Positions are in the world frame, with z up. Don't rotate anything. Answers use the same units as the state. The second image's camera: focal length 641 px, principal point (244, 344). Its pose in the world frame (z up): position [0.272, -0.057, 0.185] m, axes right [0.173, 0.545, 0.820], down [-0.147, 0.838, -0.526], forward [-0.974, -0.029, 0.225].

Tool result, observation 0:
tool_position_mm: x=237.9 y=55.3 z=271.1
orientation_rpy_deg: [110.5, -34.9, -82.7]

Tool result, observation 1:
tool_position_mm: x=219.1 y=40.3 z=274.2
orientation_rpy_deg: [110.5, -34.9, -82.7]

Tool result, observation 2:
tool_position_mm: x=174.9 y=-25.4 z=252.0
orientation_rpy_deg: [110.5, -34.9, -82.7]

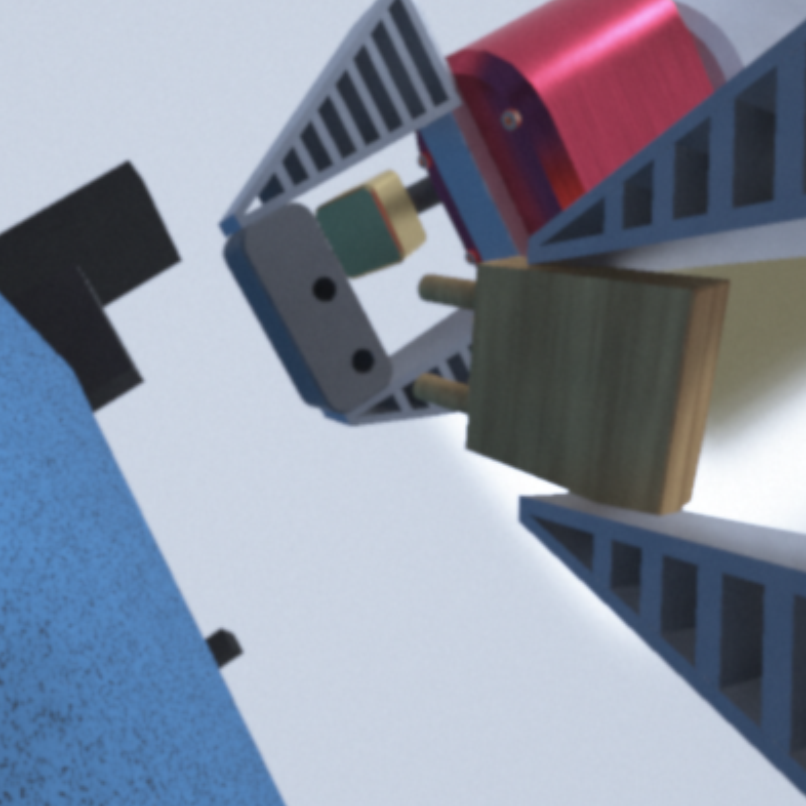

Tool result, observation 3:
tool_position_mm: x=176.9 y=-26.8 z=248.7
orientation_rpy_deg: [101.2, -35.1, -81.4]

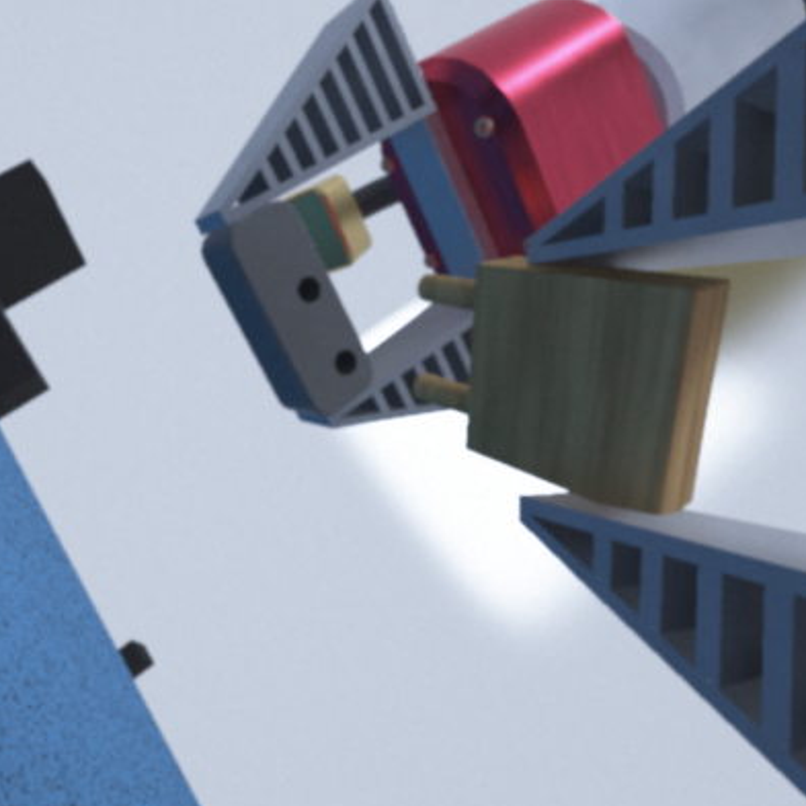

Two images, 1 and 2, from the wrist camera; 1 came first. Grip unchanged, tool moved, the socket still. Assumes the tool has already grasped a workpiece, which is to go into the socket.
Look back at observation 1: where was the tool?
x=219.1 y=40.3 z=274.2

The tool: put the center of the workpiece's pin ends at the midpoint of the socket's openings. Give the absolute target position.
x=148.0 y=-38.4 z=243.7

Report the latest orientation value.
[101.2, -35.1, -81.4]

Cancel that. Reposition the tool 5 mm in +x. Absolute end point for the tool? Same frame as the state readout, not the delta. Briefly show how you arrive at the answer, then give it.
Now at x=176.9 y=-26.8 z=248.7
Move by x=5.0 y=0.0 z=0.0
x: 176.9 + 5.0 = 181.9
y: -26.8 + 0.0 = -26.8
z: 248.7 + 0.0 = 248.7
So: x=181.9 y=-26.8 z=248.7
